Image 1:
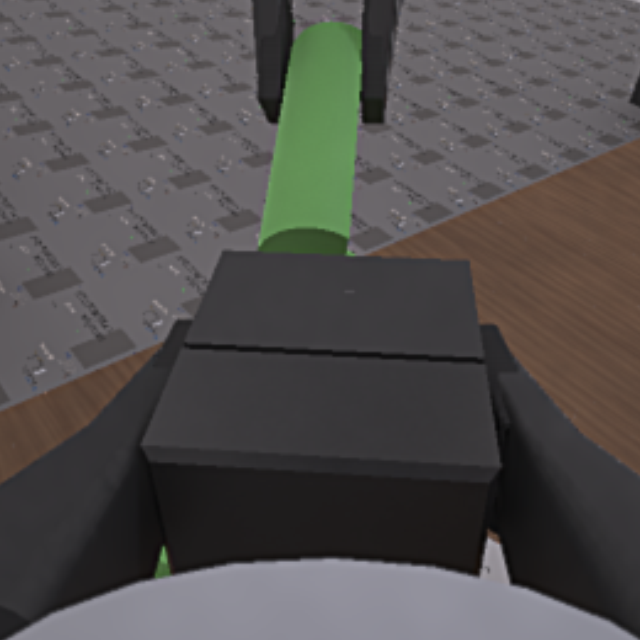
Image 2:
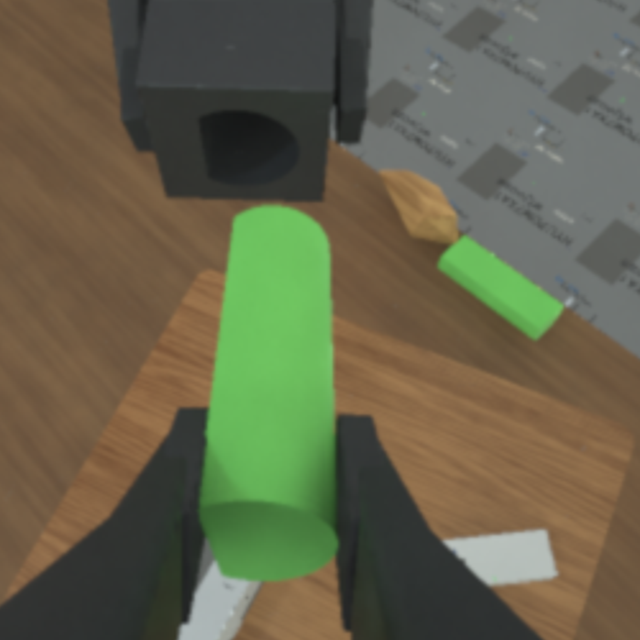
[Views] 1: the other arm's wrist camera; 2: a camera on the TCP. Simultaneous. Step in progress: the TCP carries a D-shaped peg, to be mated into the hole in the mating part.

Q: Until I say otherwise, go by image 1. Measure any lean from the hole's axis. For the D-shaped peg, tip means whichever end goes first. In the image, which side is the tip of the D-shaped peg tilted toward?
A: Right
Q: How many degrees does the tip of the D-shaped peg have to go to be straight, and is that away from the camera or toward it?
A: 21.1°, toward the camera
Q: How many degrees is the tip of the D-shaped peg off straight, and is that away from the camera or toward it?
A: 21.1°, away from the camera
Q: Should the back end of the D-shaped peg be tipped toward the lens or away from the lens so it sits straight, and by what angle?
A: Away from the lens, 21.1°
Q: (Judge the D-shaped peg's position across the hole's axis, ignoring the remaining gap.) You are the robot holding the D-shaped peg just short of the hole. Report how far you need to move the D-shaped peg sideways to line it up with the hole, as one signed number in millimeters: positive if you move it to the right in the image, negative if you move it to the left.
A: +9 mm
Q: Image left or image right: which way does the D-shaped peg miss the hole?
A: Image left
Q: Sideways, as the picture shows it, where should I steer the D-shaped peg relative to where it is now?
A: Further right
